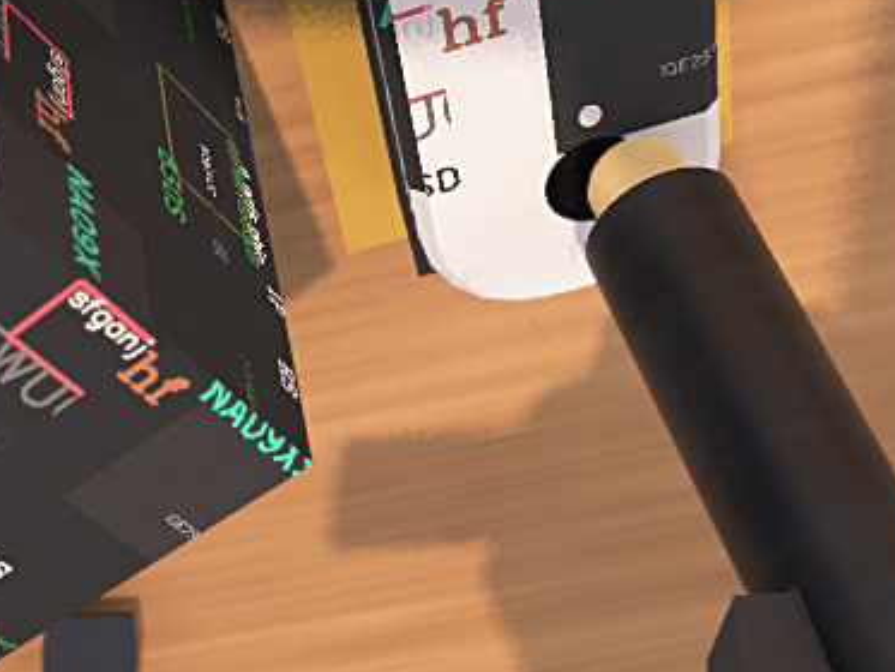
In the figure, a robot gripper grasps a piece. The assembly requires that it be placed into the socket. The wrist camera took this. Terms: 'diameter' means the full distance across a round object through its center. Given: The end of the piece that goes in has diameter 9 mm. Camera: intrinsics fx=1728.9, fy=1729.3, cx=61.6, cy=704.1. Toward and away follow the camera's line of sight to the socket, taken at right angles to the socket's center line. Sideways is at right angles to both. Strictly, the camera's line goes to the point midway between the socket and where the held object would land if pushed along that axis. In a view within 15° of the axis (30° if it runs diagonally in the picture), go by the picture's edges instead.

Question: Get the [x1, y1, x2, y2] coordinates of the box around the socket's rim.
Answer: [546, 138, 645, 219]
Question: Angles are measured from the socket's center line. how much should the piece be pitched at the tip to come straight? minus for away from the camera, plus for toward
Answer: -8°
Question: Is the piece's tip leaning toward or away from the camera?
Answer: It's leaning toward the camera.
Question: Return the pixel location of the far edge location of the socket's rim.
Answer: (609, 213)
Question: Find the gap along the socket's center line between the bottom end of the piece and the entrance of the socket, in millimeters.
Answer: 3
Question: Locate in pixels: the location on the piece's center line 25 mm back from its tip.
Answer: (730, 361)
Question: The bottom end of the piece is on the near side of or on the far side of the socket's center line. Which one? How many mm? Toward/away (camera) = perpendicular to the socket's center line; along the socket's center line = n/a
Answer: 2 mm to the near side
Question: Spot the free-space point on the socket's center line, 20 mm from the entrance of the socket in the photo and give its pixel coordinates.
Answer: (648, 317)
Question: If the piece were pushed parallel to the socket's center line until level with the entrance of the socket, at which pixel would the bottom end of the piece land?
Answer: (622, 151)
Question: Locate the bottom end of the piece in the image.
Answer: (629, 167)
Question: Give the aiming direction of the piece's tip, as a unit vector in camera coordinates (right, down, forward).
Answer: [-0.18, -0.83, 0.52]
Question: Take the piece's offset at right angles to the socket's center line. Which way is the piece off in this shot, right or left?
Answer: It's off to the right.
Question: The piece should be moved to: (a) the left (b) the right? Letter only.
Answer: a
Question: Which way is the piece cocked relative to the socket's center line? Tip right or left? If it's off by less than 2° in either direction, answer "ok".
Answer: Left
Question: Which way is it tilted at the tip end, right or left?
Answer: left
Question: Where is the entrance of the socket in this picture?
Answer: (595, 179)
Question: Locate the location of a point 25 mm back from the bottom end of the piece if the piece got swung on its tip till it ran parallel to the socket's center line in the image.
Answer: (701, 346)
